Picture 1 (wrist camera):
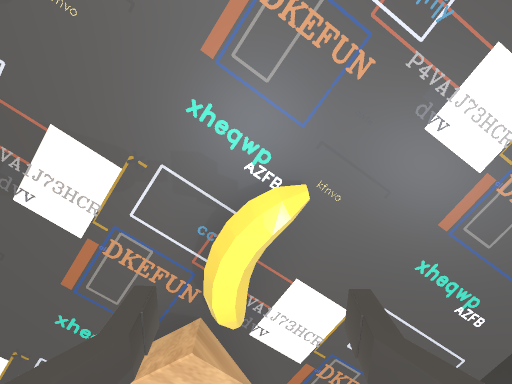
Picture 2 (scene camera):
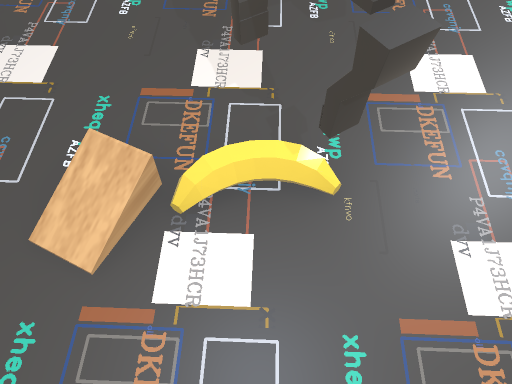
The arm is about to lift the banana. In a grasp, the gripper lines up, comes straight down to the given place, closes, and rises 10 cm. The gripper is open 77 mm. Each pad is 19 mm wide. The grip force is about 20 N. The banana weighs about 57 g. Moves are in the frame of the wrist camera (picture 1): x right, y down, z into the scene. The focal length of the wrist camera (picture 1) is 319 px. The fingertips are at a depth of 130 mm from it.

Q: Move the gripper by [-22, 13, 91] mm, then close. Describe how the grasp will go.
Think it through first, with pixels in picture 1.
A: Open fingertips: [167, 277] and [278, 279]
Their height above the table: 9 mm
Way in: clear.
The fingers overlap it by 18 mm from their tips.
Width at the pads: 33 mm
Once gripped, the pads press on it about 5° from head-on.
Weight: about 57 g
Center of mass: [242, 257], 20 mm horizontally from the middle of where it's gripped
The pads can hold that.
Answer: It's held firmly, and lifts cleanly.

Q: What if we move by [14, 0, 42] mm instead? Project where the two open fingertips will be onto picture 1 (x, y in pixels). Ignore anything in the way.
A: [208, 278] and [350, 280]

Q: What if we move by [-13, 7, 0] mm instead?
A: [126, 323] and [315, 326]
